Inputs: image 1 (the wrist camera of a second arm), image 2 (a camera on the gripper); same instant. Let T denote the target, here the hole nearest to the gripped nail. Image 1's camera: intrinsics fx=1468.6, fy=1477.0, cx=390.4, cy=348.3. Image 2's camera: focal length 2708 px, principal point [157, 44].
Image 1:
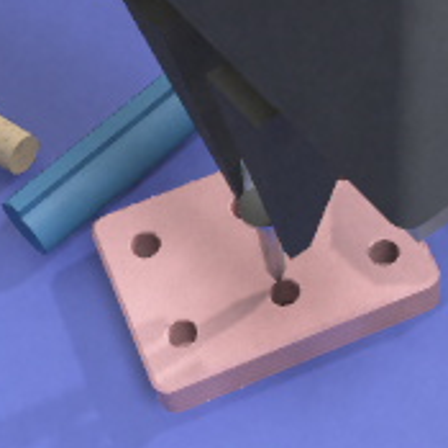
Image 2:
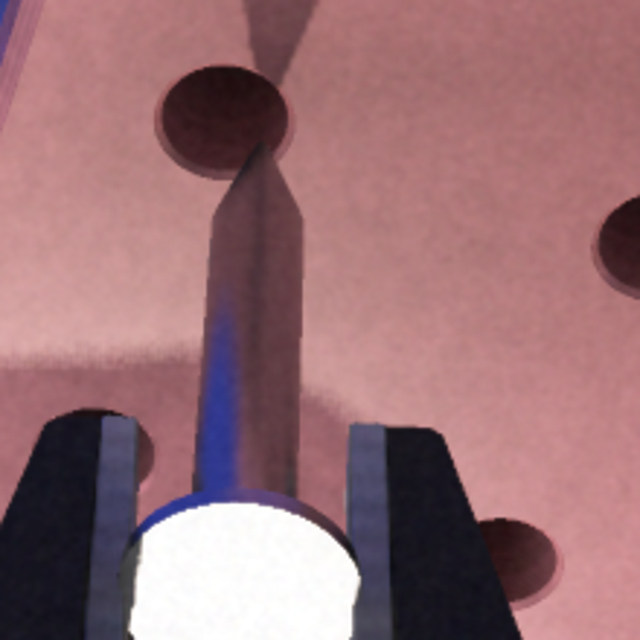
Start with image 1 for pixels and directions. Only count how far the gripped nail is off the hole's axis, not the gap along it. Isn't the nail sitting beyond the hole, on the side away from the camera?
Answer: Yes
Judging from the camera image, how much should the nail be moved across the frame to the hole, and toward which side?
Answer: 0.6 mm toward the right
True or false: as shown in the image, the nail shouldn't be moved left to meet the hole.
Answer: True
